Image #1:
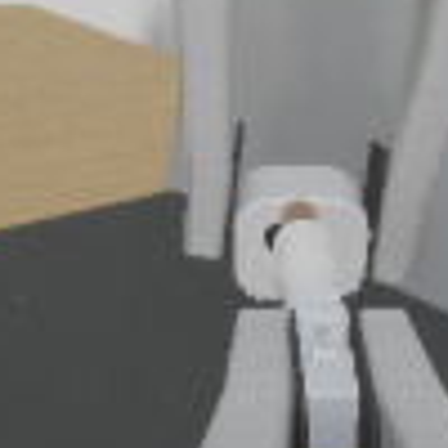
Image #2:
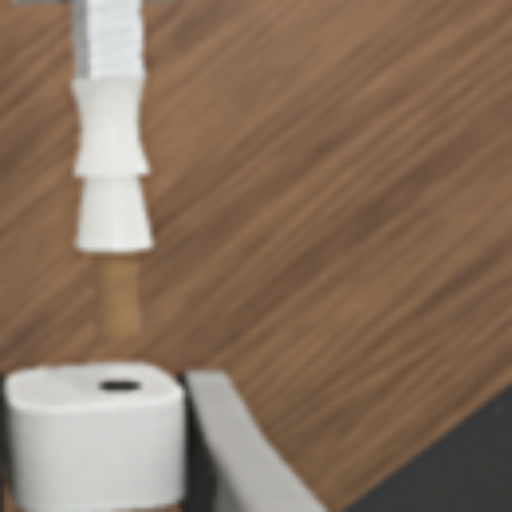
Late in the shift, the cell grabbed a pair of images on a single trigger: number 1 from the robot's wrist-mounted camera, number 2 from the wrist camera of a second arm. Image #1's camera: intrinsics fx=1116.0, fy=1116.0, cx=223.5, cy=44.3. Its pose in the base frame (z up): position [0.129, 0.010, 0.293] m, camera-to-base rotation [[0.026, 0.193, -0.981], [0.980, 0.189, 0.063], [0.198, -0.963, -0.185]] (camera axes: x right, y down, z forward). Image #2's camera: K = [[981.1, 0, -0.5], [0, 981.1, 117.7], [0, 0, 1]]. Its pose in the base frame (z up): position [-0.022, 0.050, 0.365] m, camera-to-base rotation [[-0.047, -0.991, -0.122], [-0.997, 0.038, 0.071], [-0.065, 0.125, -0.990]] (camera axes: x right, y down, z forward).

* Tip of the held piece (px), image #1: [298, 214]
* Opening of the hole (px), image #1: [280, 238]
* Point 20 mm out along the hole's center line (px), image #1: [286, 289]
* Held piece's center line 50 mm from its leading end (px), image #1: [321, 368]
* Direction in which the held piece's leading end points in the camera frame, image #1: [0.00, -0.31, 0.95]
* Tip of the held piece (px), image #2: [117, 332]
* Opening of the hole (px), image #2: [119, 385]
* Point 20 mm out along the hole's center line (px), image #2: [114, 259]
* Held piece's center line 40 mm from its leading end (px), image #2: [106, 59]
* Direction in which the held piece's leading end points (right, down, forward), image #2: [0.04, 1.00, 0.00]
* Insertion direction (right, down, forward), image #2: [0.04, 1.00, 0.00]
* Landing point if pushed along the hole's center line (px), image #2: [120, 406]
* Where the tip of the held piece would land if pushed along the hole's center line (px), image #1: [295, 190]

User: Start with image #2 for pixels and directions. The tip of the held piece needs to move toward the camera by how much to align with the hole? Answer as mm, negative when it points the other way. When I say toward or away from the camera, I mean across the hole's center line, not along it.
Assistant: -11

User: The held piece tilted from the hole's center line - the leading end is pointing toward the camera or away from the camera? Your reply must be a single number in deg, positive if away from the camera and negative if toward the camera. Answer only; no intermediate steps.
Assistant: 0

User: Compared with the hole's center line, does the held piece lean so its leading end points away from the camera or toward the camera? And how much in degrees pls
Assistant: 0°

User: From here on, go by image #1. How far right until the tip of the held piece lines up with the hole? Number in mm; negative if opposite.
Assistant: -4

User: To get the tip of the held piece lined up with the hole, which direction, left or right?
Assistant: Left

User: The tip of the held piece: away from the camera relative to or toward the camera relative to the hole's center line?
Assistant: Toward
